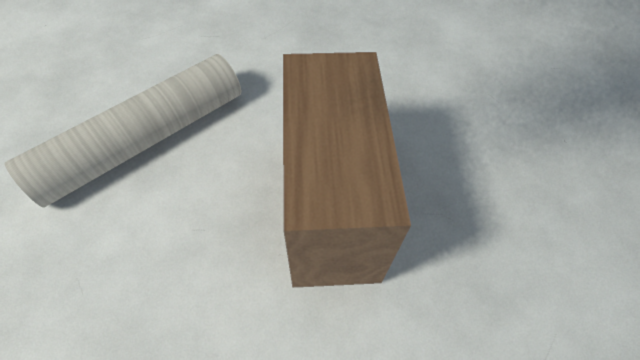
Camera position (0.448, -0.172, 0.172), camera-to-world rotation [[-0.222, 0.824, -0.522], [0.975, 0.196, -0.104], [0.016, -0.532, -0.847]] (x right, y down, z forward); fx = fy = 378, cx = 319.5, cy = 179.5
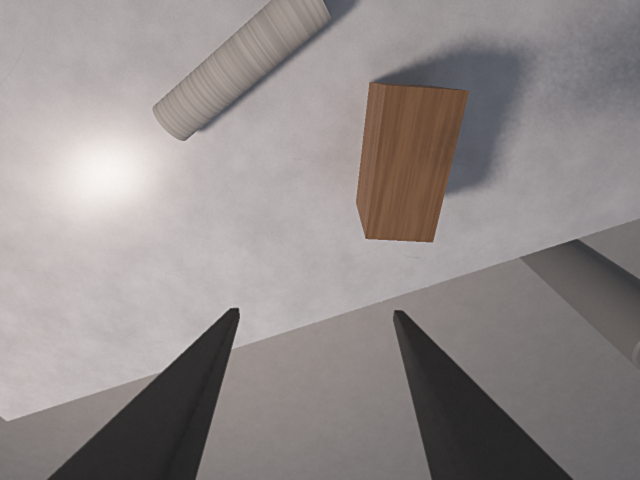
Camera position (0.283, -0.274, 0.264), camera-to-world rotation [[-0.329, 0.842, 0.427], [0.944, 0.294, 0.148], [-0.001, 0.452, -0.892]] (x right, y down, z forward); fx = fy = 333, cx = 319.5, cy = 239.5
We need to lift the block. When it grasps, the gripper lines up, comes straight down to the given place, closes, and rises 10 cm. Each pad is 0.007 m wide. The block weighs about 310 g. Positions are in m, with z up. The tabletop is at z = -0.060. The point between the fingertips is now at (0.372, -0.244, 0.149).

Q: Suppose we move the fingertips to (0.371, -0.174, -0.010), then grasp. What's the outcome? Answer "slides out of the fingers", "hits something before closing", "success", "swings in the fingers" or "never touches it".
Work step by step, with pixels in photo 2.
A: Open fingertips: (355, 216) and (430, 217)
Their height above the table: 0.050 m
Way in: clear.
The fingers overlap it by 0.034 m from their tips.
Width at the pads: 0.055 m
Once gripped, the pads press on it head-on.
Weight: about 310 g
Center of mass: (400, 159), 0.050 m horizontally from the middle of where it's gripped
The pads can hold that.
Answer: success
